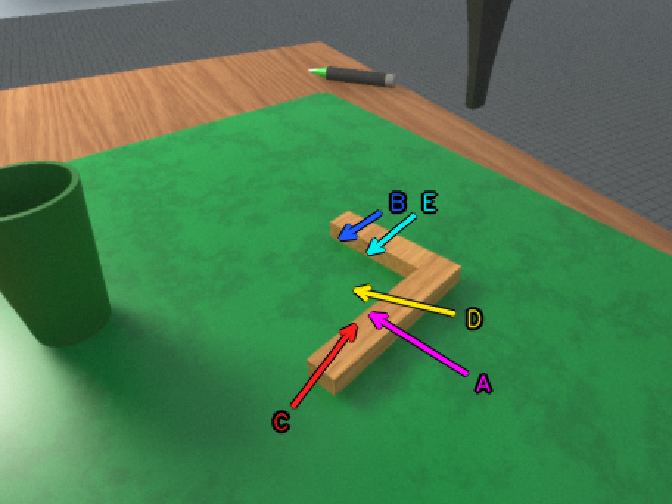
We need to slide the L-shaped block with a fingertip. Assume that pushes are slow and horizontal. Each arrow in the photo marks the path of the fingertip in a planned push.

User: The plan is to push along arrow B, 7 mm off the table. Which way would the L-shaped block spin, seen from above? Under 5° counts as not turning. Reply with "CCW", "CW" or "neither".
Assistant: CCW

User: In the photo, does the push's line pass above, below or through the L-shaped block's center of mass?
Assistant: Above it

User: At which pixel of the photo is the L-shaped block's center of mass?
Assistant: (386, 284)

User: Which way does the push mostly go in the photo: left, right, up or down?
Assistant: left
